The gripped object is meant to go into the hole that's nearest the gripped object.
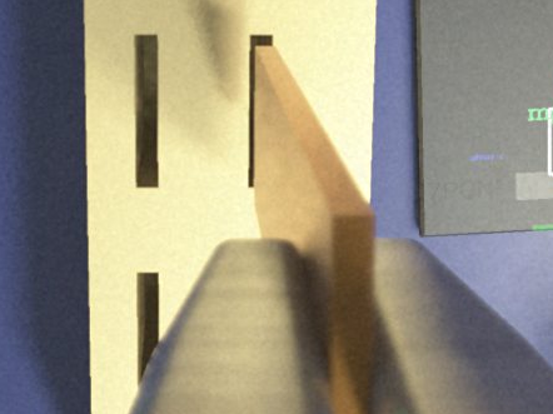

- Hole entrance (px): (260, 112)
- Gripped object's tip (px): (264, 126)
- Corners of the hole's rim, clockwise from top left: (249, 34), (273, 34), (271, 187), (247, 187)
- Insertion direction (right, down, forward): [0.00, -0.18, 0.98]
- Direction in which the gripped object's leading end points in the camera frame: [0.00, -0.11, 0.99]
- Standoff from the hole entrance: 7.8 mm
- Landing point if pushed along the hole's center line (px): (260, 110)
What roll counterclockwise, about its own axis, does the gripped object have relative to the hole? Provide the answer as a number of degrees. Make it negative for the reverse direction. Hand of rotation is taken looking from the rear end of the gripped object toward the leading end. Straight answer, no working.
0
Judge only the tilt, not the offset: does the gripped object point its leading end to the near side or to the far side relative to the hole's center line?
Far side
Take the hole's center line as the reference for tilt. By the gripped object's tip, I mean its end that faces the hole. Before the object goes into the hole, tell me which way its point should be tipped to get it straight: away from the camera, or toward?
Toward
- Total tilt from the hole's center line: 4°
